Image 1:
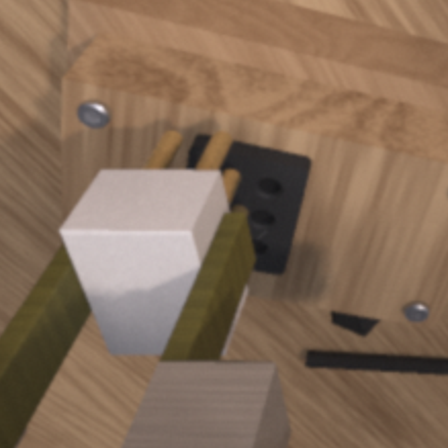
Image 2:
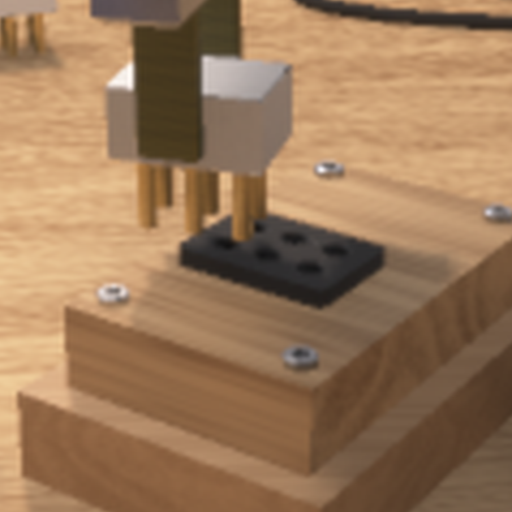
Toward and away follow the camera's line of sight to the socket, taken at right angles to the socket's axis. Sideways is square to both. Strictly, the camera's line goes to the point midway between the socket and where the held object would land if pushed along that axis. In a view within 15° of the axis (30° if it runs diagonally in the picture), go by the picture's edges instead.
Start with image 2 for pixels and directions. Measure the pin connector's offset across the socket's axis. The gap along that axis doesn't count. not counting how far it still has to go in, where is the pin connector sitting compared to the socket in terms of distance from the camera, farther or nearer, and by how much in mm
farther, 1.4 mm
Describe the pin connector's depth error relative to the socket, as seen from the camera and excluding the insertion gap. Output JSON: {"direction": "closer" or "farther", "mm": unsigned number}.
{"direction": "farther", "mm": 1.4}
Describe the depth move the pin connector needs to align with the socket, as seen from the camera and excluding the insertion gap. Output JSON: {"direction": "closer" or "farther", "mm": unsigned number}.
{"direction": "closer", "mm": 1.4}
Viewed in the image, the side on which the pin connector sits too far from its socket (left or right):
Left
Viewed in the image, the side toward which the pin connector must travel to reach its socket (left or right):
Right
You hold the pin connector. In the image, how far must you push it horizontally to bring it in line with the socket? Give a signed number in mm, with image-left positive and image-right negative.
-12.8 mm
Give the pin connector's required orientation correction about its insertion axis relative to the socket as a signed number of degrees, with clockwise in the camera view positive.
17°
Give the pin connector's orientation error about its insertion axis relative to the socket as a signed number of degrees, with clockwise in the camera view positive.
-17°
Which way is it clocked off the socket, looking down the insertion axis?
Counterclockwise
